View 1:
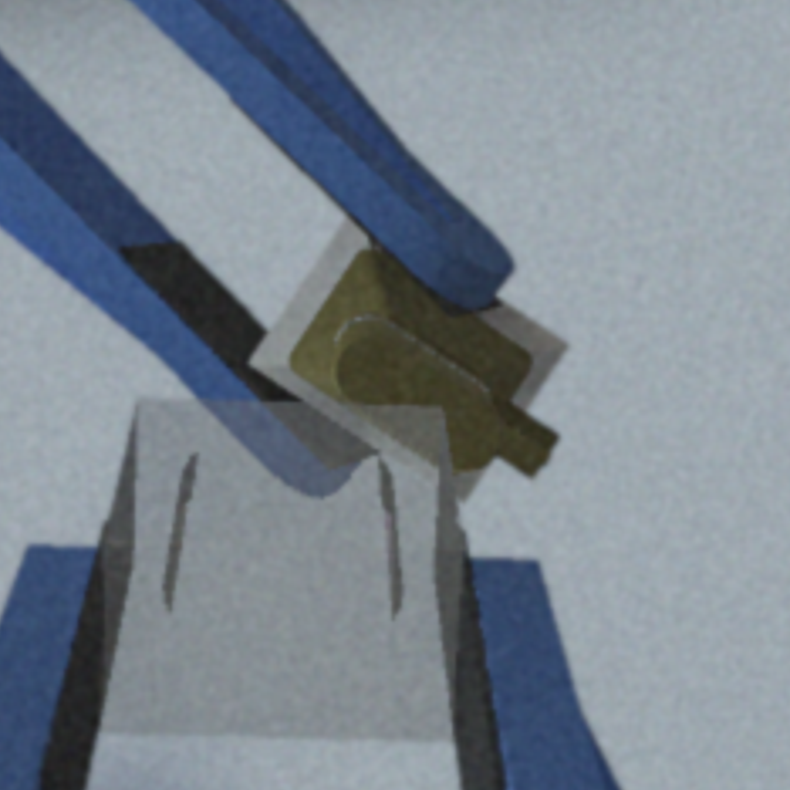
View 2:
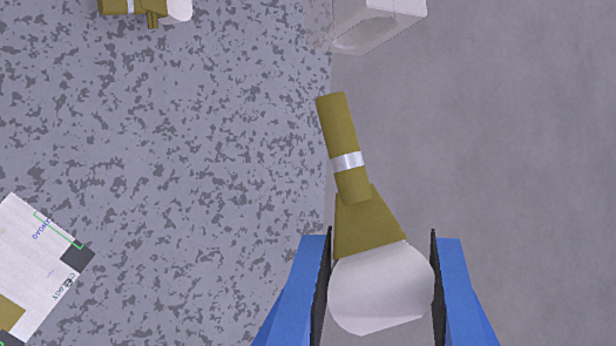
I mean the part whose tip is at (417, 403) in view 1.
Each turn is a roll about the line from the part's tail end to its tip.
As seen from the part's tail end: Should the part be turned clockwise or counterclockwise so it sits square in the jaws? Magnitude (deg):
Counterclockwise, 3°
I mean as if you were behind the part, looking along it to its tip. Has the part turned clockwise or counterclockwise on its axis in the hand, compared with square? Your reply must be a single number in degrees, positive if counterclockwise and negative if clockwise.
-3
